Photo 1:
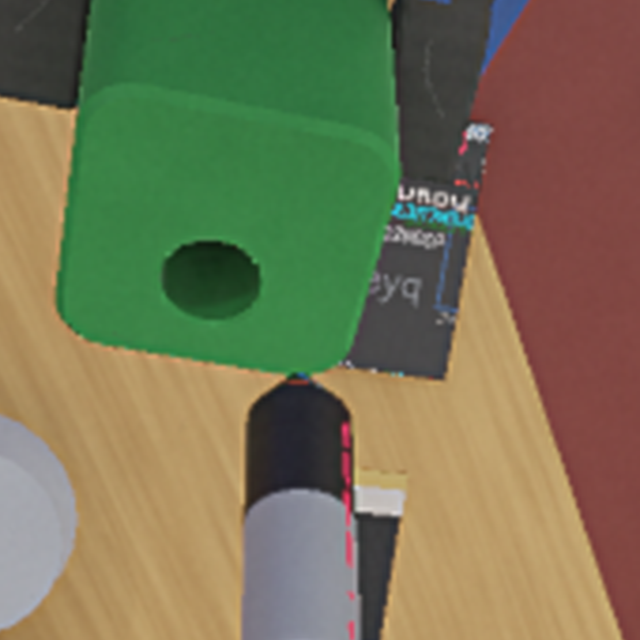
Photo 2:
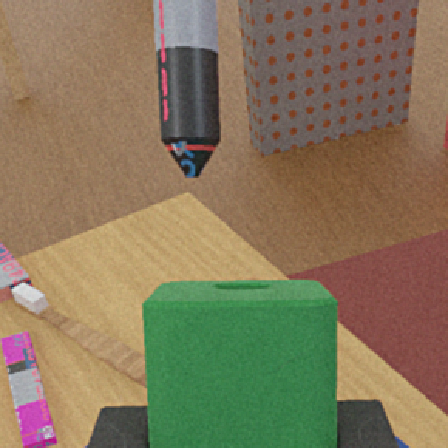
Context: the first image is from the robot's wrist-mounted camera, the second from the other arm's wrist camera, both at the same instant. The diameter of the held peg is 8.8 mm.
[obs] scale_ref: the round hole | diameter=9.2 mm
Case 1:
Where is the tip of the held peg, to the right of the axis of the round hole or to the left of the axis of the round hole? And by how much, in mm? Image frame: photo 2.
left, 7 mm
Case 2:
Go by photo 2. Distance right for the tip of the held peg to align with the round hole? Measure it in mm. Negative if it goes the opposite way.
7
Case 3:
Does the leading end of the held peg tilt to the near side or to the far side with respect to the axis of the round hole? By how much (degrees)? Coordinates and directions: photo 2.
0°
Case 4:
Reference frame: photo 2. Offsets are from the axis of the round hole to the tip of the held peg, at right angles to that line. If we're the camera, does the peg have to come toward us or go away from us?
away from us
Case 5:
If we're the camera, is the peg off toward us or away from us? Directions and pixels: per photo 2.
toward us
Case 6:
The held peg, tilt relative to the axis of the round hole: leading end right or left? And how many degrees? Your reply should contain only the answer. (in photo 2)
0°
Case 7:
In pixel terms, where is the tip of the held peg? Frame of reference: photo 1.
(298, 380)
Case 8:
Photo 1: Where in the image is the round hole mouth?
(210, 284)
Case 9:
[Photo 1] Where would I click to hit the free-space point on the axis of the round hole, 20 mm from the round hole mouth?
(204, 437)
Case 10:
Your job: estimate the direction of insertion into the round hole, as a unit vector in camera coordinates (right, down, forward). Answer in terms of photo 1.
[-0.04, -0.79, 0.61]
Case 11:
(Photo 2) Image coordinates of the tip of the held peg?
(192, 177)
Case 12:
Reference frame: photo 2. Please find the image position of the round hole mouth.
(242, 285)
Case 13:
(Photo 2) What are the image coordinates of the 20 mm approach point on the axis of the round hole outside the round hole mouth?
(239, 157)
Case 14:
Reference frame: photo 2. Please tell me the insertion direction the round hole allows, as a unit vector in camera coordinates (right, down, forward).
[0.00, 0.97, 0.23]
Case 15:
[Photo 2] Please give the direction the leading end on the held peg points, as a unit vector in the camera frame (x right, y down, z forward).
[0.00, 0.97, 0.23]
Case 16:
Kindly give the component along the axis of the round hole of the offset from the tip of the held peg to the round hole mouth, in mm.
17 mm
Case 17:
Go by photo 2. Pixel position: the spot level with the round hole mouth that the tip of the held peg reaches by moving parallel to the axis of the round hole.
(196, 290)
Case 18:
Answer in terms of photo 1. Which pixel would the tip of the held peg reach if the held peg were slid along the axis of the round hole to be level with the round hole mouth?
(298, 254)
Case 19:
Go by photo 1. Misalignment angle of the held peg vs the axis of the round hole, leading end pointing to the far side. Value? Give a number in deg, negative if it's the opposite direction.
0
